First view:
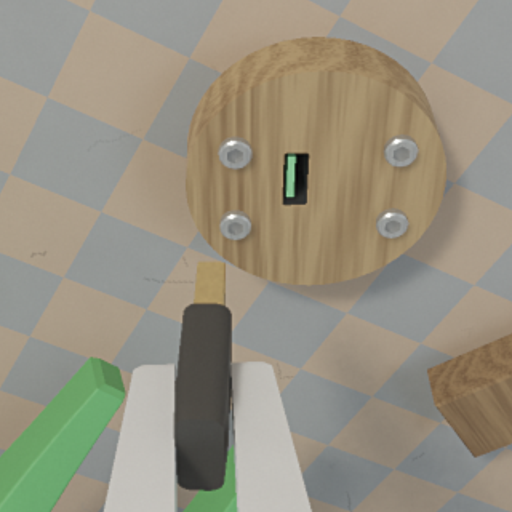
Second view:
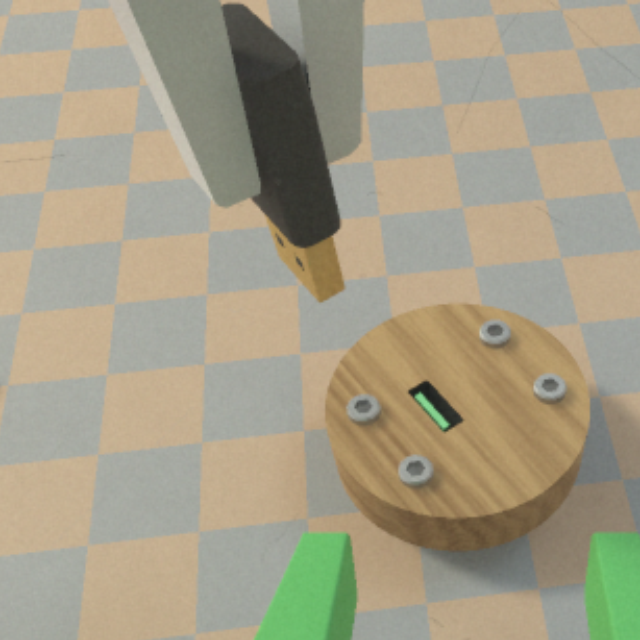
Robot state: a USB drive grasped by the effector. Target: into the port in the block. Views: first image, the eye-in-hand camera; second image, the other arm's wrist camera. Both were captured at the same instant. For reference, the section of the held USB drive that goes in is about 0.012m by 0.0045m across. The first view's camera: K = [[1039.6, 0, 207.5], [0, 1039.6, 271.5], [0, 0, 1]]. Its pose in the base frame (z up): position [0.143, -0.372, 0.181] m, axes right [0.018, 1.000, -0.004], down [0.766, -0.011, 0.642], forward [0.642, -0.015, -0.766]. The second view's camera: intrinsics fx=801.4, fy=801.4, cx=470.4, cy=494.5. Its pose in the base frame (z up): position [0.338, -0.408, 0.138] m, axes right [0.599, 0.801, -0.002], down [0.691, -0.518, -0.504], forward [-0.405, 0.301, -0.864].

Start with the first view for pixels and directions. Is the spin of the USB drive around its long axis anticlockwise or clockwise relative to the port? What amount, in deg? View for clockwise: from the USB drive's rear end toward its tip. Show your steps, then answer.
Across its tip, its midline runs from [198, 288] to [225, 289]
Matched to the port, that would run from [198, 288] to [225, 289]
So it's rolled about 0°
So: 0°
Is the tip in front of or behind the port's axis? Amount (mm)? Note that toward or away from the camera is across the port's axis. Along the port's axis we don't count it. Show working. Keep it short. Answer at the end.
The first view: tip at [212, 289], port at [295, 179]
The second view: tip at [311, 273], port at [435, 405]
Let g be the gap along the axis, d the offset away from the first view's camera, and s the offset to the right in the first view
s ≈ -15.9 mm
In the first view it looks 16.2 mm out along the axis: 0.58 g + 0.82 d + 0.05 s = 16.2
In the second view it looks 20.5 mm out along the axis: 0.6 g - 0.65 d + 0.47 s = 20.5
Solving: g = 39.1 mm, d = -6.9 mm
So: In front, 6.9 mm
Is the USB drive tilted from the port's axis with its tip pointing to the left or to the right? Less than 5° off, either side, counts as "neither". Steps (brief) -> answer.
Tip at [212, 289]
30 mm back along its center line: [201, 428]
If it were straight, that would be at [211, 427]
The difference has a component of 10.1 px to the left
At about 7.05 px/mm, that's 10.1 / 7.05 = 1.4 mm
Its rear end leans asin(1.4 / 30) = 3° that way, so its tip points to the right
So: neither
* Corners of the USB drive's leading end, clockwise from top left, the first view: [197, 260], [225, 261], [226, 316], [199, 315]
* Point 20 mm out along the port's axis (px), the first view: [302, 242]
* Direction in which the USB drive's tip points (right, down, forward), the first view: [0.05, -0.64, 0.76]
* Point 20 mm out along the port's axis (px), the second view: [430, 335]
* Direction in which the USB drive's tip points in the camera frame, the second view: [0.04, 0.48, 0.88]
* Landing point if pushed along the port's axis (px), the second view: [347, 427]
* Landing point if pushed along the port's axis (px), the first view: [212, 155]
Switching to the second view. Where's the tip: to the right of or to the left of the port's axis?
Left
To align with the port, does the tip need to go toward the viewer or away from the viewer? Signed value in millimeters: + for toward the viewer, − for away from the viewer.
-2.2
